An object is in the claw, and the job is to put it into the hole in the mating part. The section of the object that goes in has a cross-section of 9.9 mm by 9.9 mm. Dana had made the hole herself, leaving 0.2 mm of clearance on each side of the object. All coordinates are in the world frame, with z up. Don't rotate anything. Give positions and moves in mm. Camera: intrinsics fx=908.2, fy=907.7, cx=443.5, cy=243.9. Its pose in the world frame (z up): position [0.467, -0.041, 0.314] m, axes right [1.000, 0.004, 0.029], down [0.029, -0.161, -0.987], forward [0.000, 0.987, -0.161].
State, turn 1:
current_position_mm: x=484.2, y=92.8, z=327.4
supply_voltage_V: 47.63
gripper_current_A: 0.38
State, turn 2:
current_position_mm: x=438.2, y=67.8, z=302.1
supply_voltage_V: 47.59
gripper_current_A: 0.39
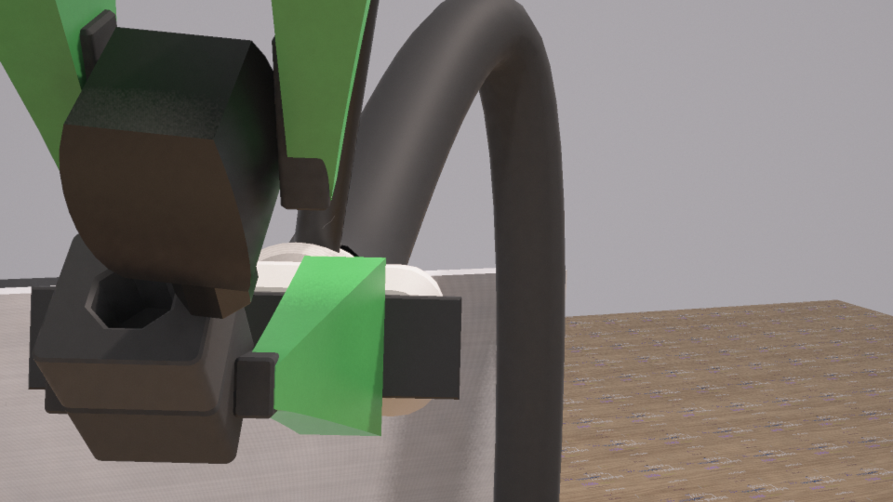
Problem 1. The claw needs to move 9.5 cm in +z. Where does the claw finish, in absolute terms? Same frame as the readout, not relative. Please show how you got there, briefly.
Now at x=438.2, y=67.8, z=302.1
Move by x=0.0, y=0.0, z=95.0
x: 438.2 + 0.0 = 438.2
y: 67.8 + 0.0 = 67.8
z: 302.1 + 95.0 = 397.1
Answer: x=438.2, y=67.8, z=397.1
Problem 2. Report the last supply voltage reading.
47.59 V
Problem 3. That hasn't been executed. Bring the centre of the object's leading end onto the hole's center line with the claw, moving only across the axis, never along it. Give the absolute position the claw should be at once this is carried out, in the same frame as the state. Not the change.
x=427.3, y=67.0, z=301.4
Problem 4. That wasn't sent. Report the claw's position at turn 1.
x=484.2, y=92.8, z=327.4
